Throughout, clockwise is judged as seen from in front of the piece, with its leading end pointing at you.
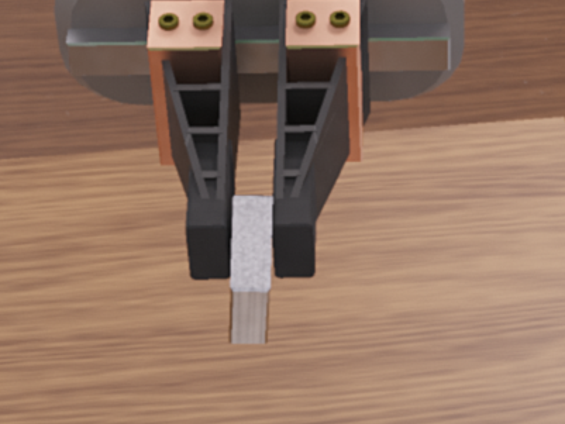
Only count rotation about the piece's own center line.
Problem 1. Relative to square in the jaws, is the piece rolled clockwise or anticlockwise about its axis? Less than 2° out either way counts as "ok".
Clockwise

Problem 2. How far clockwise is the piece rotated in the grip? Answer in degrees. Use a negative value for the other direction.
5
